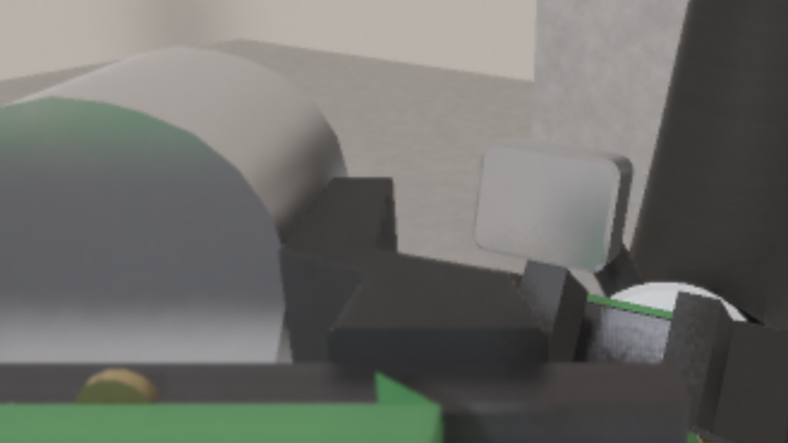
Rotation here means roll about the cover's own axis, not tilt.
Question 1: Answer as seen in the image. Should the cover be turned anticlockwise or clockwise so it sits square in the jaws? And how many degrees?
16 deg anticlockwise
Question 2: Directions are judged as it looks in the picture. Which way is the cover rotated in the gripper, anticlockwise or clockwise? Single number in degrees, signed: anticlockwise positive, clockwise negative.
-16
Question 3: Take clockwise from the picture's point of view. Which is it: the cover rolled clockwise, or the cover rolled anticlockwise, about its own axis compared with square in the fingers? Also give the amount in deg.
16 deg clockwise
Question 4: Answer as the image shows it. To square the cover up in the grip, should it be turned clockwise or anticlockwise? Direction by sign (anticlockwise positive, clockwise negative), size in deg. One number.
16
